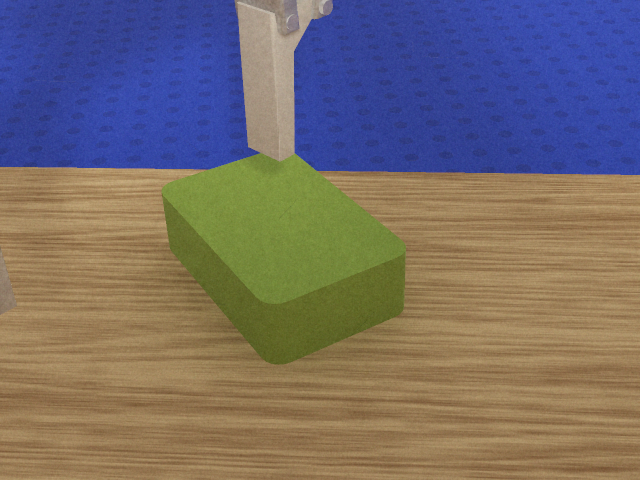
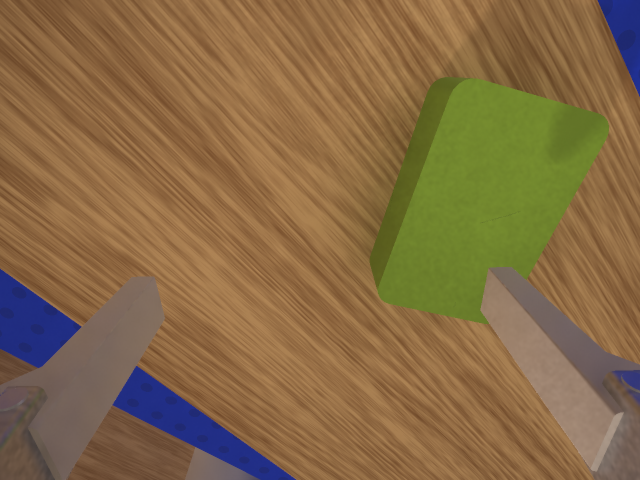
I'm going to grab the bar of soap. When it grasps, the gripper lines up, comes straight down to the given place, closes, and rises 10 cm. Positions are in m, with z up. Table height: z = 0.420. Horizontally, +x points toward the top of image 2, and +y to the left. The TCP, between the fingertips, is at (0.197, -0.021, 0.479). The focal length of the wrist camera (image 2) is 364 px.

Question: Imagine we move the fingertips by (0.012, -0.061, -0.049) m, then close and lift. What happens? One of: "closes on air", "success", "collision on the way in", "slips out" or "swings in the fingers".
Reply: success

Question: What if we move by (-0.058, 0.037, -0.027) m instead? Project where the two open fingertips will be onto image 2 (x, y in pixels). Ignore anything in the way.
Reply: (123, 377) and (346, 371)

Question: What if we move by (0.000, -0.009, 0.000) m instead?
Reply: (191, 298) and (515, 289)

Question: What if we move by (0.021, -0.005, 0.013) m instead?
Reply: (143, 256) and (545, 245)

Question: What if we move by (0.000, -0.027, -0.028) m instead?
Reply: (264, 253) and (525, 247)
